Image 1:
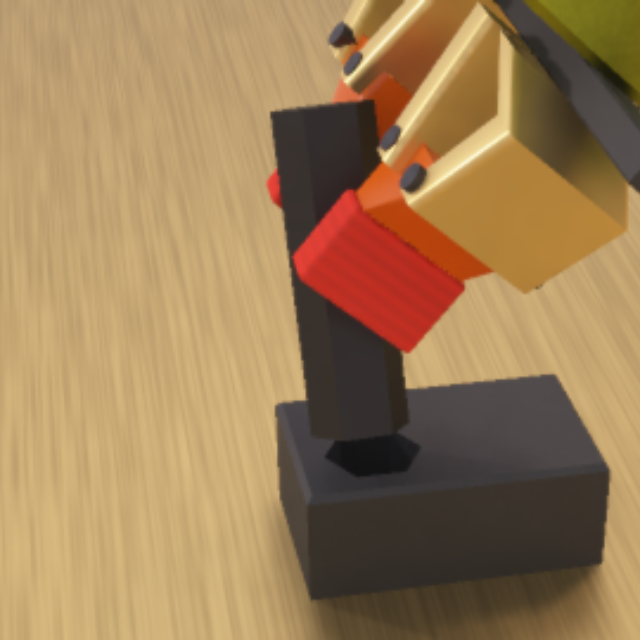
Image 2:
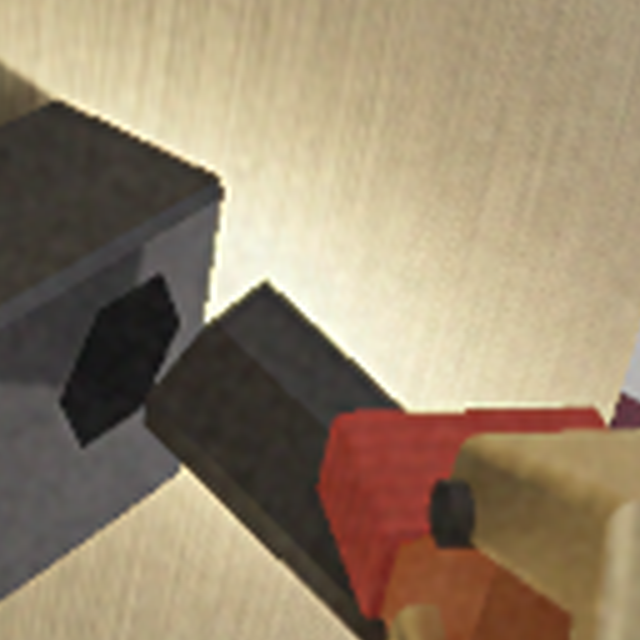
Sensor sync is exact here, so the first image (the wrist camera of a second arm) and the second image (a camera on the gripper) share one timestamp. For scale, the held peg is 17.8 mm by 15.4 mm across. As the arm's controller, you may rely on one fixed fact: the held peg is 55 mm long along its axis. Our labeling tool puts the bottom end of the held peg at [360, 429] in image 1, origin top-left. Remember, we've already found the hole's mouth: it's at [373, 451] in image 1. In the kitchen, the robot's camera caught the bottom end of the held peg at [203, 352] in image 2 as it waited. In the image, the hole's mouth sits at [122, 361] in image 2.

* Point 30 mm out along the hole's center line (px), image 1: [371, 300]
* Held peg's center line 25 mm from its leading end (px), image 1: [343, 287]
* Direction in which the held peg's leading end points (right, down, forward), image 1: [0.11, 0.93, 0.35]
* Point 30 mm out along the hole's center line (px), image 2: [390, 519]
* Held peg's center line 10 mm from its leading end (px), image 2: [283, 428]
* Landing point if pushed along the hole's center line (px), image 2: [145, 319]
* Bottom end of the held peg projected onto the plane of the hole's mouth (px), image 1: [361, 463]
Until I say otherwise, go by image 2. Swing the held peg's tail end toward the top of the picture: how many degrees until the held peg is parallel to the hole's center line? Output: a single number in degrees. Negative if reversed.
14
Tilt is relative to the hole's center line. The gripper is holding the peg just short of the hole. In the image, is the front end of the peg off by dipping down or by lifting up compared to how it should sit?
up
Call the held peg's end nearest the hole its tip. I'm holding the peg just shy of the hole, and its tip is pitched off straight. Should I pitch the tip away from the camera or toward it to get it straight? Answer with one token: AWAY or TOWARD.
AWAY
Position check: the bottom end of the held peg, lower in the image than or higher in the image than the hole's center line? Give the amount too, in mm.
Higher, 4.4 mm
